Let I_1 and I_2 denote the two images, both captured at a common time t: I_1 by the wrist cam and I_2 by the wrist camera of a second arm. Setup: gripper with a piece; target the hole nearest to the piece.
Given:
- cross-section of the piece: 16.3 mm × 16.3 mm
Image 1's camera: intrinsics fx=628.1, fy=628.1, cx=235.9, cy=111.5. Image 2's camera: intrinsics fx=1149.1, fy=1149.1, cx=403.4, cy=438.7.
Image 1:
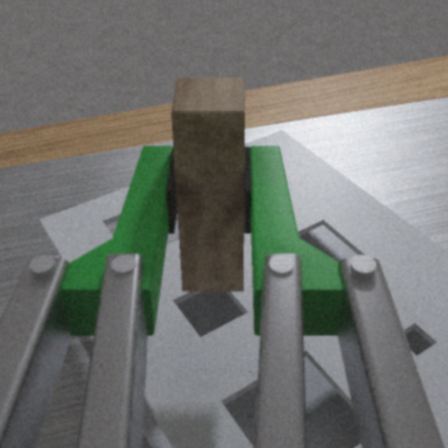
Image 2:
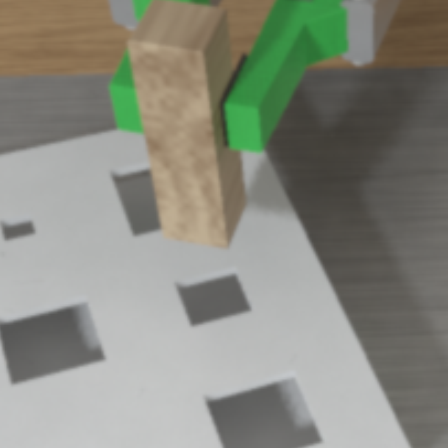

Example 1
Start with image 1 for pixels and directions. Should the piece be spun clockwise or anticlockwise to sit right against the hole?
anticlockwise
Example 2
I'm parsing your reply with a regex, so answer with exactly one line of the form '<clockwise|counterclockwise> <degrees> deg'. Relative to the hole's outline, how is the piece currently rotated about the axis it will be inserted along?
clockwise 33 deg
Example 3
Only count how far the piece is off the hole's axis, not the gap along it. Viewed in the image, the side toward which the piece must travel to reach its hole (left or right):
Left
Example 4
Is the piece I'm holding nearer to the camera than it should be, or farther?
It's nearer than it should be.
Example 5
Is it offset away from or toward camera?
Toward
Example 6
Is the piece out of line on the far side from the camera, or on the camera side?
On the camera side, 6 mm.
